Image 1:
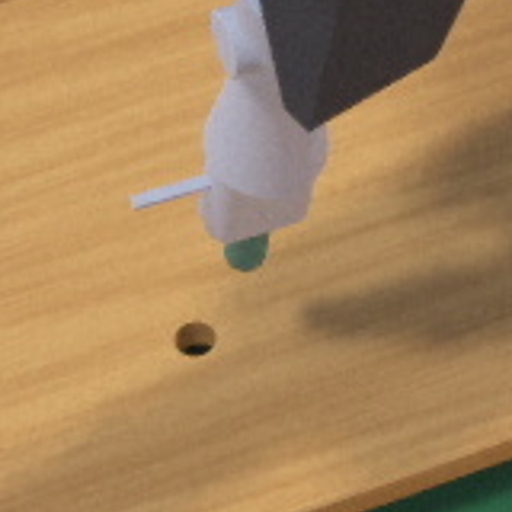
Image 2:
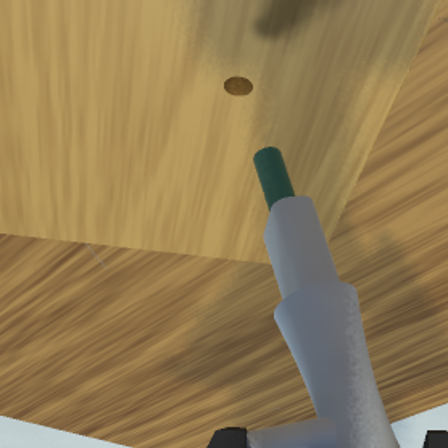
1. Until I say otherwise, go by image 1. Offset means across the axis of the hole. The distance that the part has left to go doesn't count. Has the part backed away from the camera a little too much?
No
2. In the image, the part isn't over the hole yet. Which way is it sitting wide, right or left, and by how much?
Right, 6.1 mm
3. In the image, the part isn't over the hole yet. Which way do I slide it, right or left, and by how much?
Left, 6.1 mm
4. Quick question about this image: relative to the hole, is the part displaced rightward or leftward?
It's displaced rightward.
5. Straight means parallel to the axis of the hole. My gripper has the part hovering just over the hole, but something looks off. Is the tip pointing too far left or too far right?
Too far left.
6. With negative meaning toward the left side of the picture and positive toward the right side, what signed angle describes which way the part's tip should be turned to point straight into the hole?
+7.6°
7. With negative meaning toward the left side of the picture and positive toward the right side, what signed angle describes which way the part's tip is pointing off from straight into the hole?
-7.6°
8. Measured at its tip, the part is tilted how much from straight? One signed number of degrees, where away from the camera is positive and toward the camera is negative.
+13.7°
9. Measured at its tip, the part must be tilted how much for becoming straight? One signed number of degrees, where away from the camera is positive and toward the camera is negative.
-13.7°
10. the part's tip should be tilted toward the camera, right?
yes
